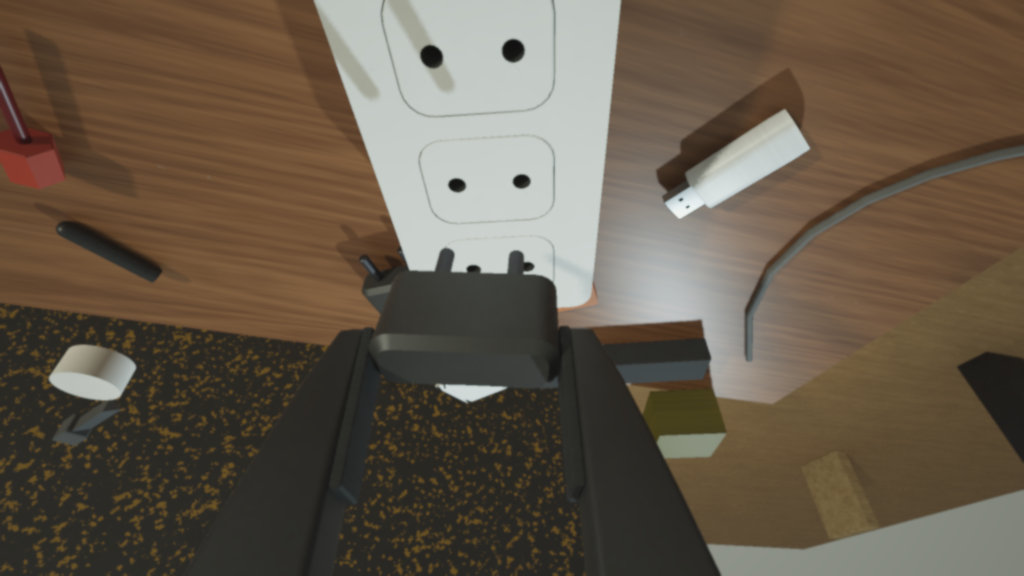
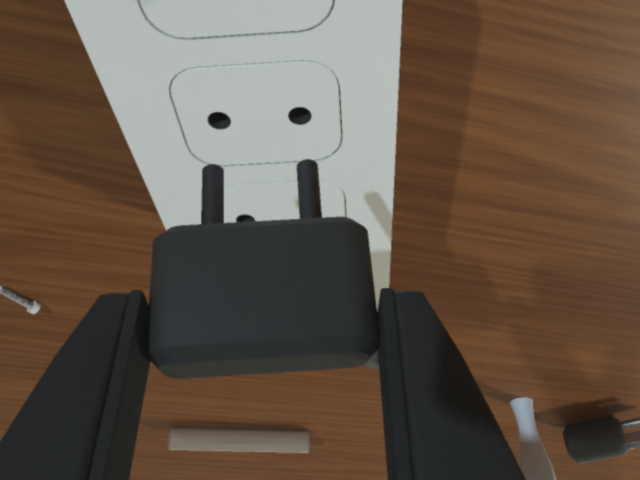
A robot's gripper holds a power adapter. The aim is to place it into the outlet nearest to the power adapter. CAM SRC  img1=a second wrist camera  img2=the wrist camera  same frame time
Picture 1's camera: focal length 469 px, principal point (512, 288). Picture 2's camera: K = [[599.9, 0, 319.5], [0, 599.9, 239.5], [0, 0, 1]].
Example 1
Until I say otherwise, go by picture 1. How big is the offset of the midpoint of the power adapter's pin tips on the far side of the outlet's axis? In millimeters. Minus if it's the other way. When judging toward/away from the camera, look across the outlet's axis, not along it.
7
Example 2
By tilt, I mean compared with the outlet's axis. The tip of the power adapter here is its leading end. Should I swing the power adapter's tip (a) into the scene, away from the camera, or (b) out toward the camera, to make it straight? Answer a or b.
b
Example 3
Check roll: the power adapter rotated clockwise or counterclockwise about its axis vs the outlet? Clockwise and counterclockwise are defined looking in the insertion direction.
Clockwise
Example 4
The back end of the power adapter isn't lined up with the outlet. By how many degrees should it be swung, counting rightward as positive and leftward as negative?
+4°
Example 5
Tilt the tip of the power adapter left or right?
Left
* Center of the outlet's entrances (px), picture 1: (489, 183)
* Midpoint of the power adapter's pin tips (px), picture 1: (481, 254)
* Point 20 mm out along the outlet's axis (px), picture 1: (487, 231)
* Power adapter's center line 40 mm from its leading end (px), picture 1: (463, 366)
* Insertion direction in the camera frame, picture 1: [-0.01, -0.77, 0.63]
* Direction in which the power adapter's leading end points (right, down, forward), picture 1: [0.05, -0.64, 0.77]
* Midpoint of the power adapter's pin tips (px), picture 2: (260, 166)
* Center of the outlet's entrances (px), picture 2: (259, 118)
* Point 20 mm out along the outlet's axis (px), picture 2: (254, 181)
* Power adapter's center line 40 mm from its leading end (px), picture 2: (265, 360)
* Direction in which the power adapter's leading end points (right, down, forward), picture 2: [-0.07, -0.90, 0.44]
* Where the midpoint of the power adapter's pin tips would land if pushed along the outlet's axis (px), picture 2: (264, 95)
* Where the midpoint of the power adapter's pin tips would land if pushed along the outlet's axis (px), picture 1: (484, 201)
